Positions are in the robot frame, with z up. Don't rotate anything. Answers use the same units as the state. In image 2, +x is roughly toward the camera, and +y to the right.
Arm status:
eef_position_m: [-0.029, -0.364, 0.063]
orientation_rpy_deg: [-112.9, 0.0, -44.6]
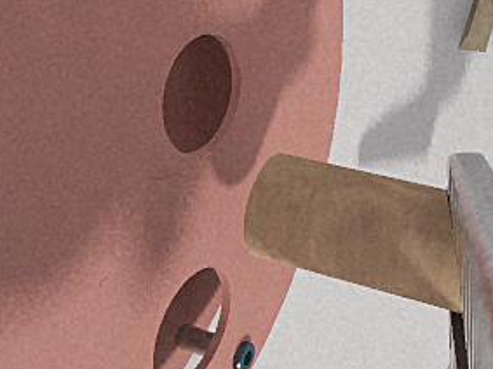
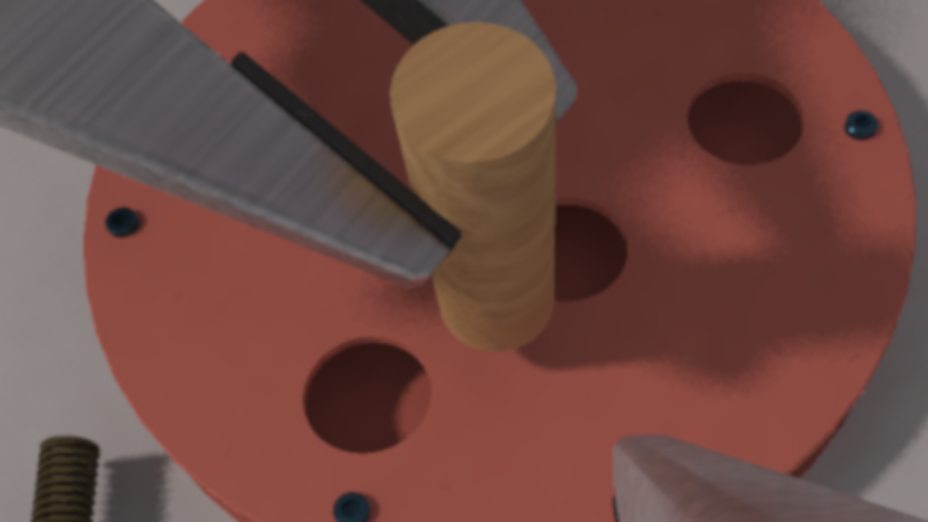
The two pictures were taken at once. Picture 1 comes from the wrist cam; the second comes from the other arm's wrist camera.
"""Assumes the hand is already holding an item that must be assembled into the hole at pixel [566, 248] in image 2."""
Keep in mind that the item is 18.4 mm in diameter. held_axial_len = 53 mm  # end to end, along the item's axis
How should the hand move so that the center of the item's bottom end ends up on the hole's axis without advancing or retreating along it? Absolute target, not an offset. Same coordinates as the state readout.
[-0.043, -0.350, 0.063]
